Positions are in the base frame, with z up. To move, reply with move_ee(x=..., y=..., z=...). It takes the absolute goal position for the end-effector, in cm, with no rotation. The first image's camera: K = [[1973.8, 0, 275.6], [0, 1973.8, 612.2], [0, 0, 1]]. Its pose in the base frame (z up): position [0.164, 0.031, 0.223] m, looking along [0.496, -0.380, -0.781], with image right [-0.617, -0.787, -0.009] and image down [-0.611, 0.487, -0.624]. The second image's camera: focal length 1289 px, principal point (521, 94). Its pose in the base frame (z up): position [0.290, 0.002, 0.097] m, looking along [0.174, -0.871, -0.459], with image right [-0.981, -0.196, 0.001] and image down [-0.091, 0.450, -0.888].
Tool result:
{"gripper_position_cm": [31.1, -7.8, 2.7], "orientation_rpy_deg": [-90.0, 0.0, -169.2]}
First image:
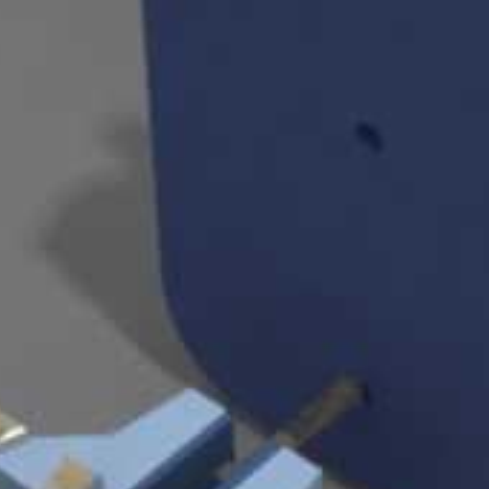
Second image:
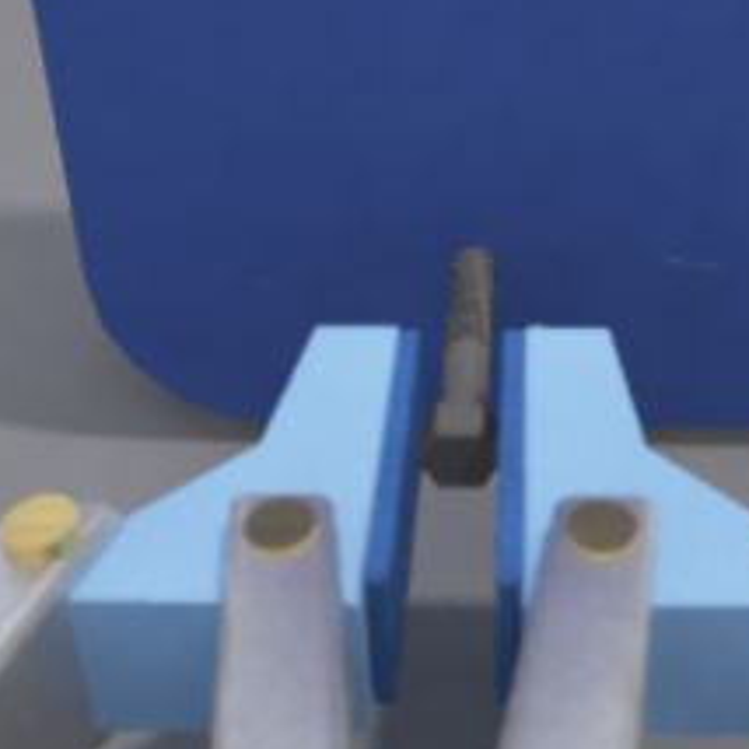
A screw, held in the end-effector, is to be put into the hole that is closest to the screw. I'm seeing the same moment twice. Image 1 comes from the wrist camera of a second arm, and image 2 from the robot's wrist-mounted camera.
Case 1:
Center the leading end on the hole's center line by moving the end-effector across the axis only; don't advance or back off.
move_ee(x=31.1, y=-7.8, z=2.4)
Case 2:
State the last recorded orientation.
[-90.0, 0.0, -169.2]
